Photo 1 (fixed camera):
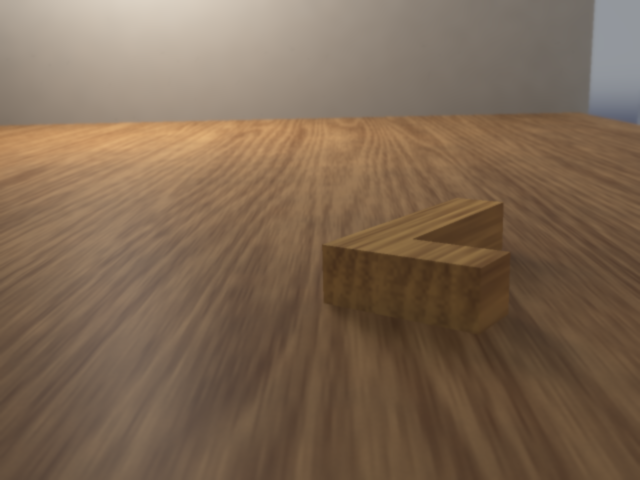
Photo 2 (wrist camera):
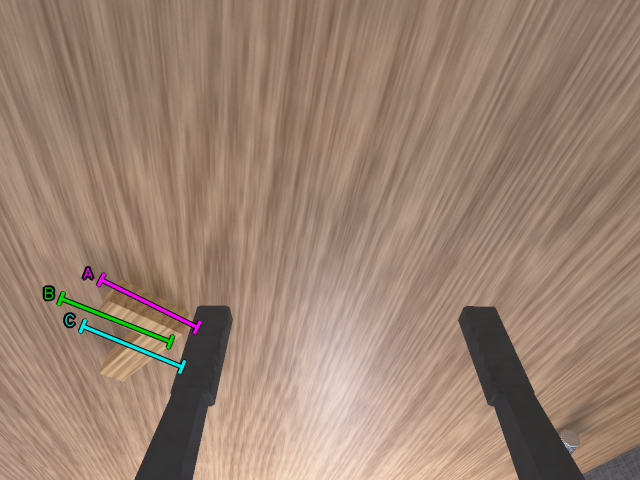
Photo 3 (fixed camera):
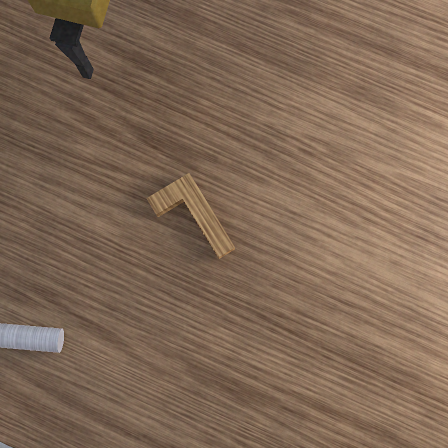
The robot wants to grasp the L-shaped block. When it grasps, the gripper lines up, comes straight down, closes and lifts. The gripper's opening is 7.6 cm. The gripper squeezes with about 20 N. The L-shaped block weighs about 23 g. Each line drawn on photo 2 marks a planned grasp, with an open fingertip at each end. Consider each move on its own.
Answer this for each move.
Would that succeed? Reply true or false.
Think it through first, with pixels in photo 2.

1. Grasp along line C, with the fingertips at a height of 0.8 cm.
Open fingertips: [82, 326] and [182, 366]
Way in: clear.
The fingers overlap it by 1.0 cm from their tips.
Width at the pads: 1.8 cm
Once gripped, the pads press on it head-on.
Weight: about 23 g
Center of mass: [139, 335], 2.0 cm horizontally from the middle of where it's gripped
The pads can hold that.
Answer: true

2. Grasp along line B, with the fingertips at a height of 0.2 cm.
Open fingertips: [61, 298] and [170, 341]
Way in: clear.
The fingers overlap it by 1.5 cm from their tips.
Width at the pads: 1.9 cm
Once gripped, the pads press on it about 5° from head-on.
Weight: about 23 g
Center of mass: [139, 335], 0.7 cm horizontally from the middle of where it's gripped
The pads can hold that.
Answer: true
